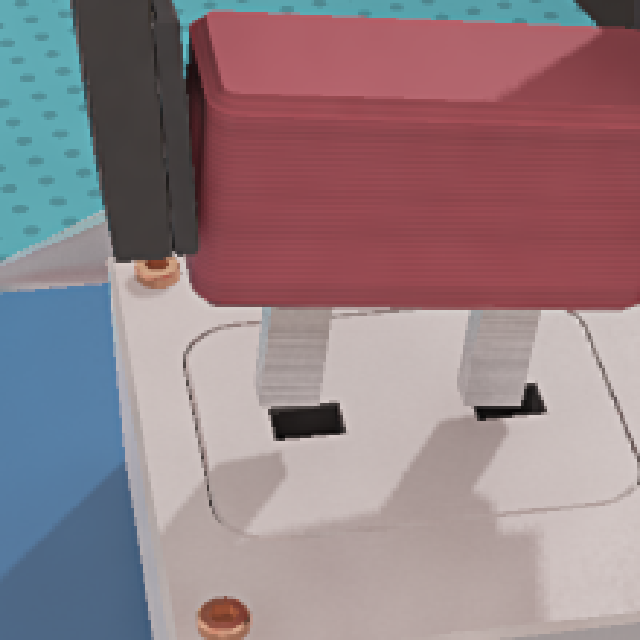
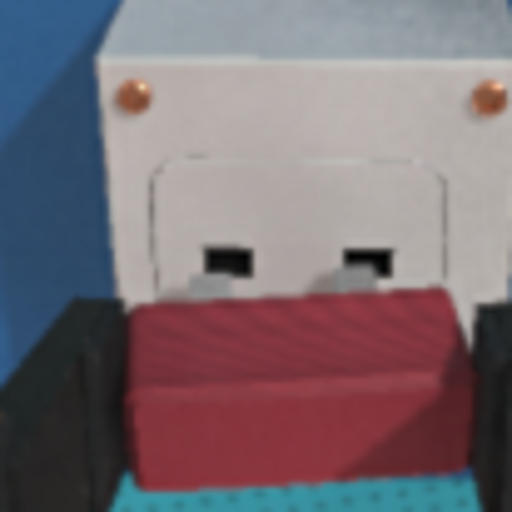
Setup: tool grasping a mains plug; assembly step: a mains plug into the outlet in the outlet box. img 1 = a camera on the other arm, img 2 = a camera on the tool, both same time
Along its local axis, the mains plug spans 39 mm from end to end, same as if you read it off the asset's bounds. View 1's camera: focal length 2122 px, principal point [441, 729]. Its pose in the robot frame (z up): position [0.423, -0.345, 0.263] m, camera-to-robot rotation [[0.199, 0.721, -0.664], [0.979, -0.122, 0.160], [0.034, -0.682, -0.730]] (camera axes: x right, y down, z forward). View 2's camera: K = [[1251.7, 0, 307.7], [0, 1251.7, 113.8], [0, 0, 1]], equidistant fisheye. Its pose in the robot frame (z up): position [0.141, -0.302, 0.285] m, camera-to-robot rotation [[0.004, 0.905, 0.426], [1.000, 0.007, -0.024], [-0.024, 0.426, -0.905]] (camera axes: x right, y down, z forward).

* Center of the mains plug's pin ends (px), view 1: [387, 398]
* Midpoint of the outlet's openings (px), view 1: [407, 411]
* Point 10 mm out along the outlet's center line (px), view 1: [410, 335]
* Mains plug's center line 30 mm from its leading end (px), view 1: [429, 147]
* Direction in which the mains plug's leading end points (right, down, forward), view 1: [-0.15, 0.69, 0.70]
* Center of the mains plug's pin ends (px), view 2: [281, 279]
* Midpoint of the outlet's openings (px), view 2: [298, 263]
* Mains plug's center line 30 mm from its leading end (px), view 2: [299, 398]
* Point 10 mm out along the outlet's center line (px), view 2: [296, 298]
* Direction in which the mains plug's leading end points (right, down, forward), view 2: [-0.10, -0.42, 0.90]
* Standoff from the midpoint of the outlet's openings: 3 mm
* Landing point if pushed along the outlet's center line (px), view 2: [282, 269]
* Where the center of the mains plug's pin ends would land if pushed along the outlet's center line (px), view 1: [387, 420]

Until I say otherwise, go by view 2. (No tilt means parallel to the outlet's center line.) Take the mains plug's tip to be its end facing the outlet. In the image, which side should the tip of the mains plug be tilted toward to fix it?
Right

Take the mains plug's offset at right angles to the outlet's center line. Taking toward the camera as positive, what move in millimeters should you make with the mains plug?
1 mm

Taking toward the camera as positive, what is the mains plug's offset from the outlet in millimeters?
-1 mm

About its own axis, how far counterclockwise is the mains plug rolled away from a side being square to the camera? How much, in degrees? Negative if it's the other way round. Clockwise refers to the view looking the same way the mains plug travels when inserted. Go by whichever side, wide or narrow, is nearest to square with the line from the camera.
-6
